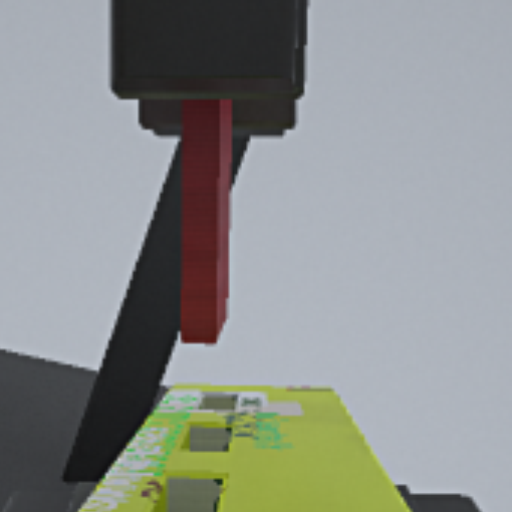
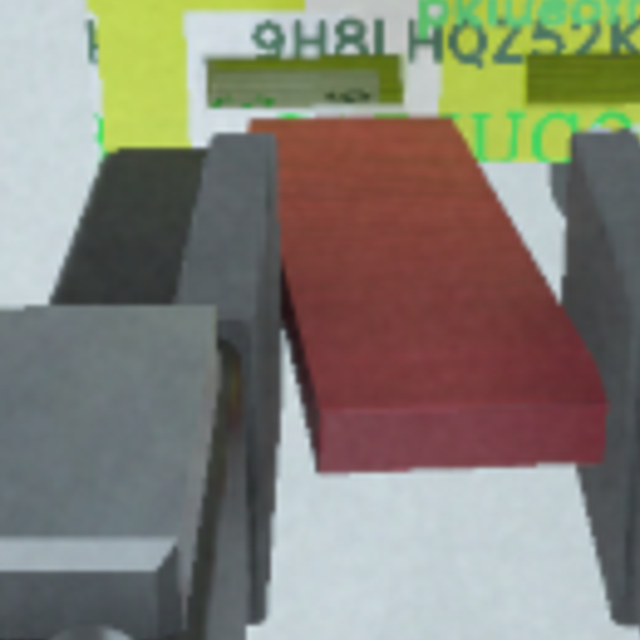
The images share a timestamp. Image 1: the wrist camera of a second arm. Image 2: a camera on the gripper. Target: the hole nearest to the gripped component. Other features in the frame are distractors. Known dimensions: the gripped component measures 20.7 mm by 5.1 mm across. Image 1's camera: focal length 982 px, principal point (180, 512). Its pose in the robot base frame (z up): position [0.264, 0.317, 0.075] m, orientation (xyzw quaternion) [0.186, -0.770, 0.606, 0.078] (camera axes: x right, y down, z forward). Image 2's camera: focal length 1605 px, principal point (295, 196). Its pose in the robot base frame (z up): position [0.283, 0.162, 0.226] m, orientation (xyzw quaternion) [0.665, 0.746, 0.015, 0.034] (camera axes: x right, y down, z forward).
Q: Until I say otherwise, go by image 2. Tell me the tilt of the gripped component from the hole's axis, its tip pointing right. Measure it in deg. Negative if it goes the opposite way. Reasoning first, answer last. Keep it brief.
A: Tip at (348, 139)
50 mm back along its center line: (446, 384)
If it were straight, that would be at (349, 388)
The difference has a component of 97.0 px right
At about 13.7 px/mm, that's 97.0 / 13.7 = 7.1 mm
Its tail end leans asin(7.1 / 50) = 8° that way, so its tip points left
Answer: -8
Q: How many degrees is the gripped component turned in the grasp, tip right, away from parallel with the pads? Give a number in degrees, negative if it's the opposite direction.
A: -8
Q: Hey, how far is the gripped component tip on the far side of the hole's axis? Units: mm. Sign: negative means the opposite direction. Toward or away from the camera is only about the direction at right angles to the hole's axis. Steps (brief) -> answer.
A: Image 2: tip at (348, 139), hole at (305, 83)
Image 1: tip at (205, 329), hole at (218, 400)
Let g be the gap along the axis, d the offset away from image 2's camera, and s the offset to the right in image 2
s ≈ 4.7 mm
In image 2 it looks 5.4 mm out along the axis: 0.33 g + 0.94 d - 0.04 s = 5.4
In image 1 it looks 10.9 mm out along the axis: 0.99 g + 0.01 d - 0.13 s = 10.9
Solving: g = 11.6 mm, d = 1.9 mm
Answer: 1.9
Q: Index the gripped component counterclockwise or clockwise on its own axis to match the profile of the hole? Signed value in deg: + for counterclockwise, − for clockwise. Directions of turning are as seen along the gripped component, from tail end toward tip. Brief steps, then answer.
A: Across its tip, its midline runs from (246, 141) to (449, 137)
Matched to the hole, that would run from (247, 145) to (449, 133)
So it's rolled about 3° clockwise
Answer: 3
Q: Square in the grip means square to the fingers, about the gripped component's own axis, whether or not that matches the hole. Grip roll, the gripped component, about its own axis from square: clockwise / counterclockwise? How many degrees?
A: clockwise, 3°
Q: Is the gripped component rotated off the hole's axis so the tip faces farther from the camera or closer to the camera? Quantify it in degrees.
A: 0°
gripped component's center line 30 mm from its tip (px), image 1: (208, 122)
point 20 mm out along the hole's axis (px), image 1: (221, 274)
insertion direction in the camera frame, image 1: [-0.02, 0.97, 0.24]
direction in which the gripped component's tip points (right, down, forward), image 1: [0.00, 0.93, 0.38]
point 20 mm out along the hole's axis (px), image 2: (300, 152)
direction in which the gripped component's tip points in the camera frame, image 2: [-0.11, -0.39, 0.91]
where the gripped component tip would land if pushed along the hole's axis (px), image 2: (348, 100)
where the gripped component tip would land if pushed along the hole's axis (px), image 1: (204, 404)
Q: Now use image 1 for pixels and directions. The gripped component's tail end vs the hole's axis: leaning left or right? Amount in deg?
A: 0°
